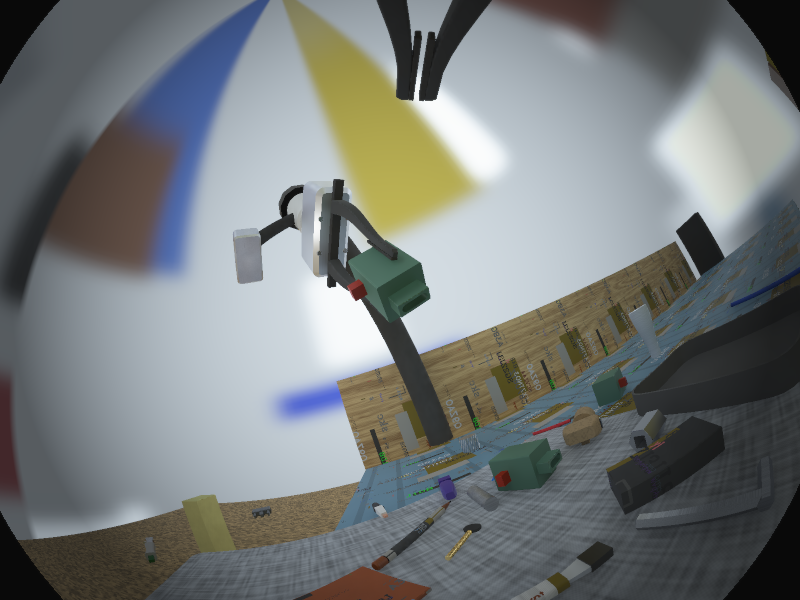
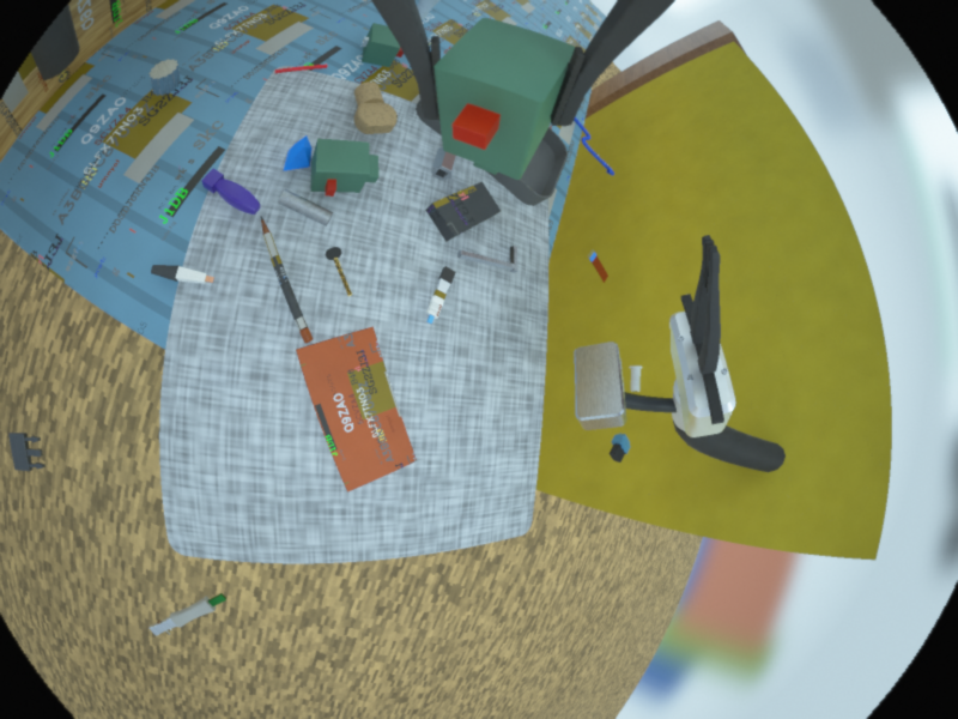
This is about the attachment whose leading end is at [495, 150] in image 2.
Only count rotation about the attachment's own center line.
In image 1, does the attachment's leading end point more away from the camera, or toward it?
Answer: Toward
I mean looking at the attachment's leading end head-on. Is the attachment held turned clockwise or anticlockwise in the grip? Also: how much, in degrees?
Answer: Anticlockwise, 25.5°
